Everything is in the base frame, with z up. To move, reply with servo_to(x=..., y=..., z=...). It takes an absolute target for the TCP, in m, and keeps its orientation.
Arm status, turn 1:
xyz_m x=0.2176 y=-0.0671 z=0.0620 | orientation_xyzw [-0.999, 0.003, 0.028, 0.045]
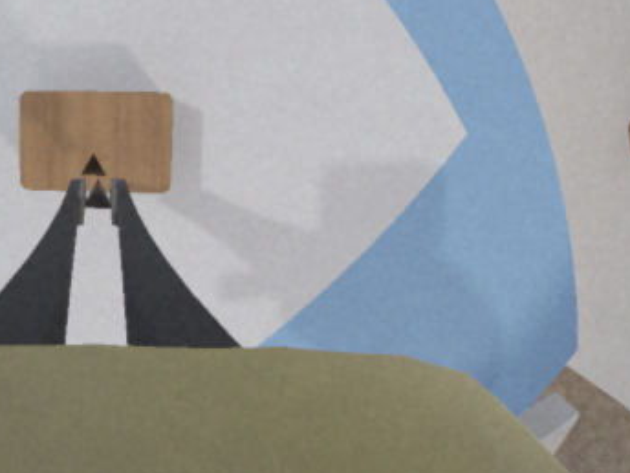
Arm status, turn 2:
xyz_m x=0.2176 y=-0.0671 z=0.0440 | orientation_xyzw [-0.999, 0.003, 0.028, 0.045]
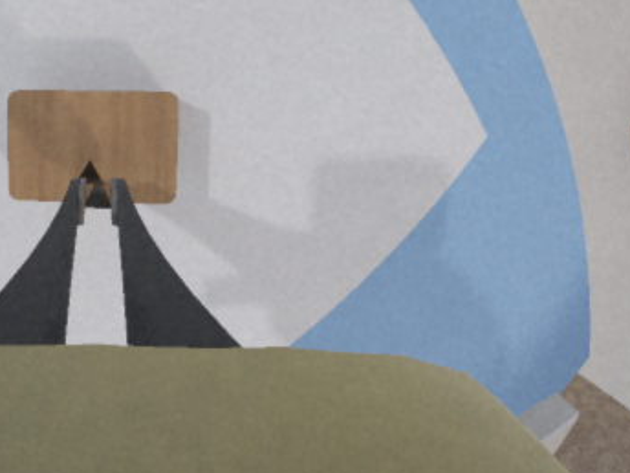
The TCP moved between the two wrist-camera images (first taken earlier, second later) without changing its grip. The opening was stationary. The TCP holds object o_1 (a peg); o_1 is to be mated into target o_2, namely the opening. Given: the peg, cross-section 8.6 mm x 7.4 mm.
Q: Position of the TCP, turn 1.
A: x=0.2176 y=-0.0671 z=0.0620
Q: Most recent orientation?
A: [-0.999, 0.003, 0.028, 0.045]
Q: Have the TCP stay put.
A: servo_to(x=0.2176, y=-0.0671, z=0.0440)
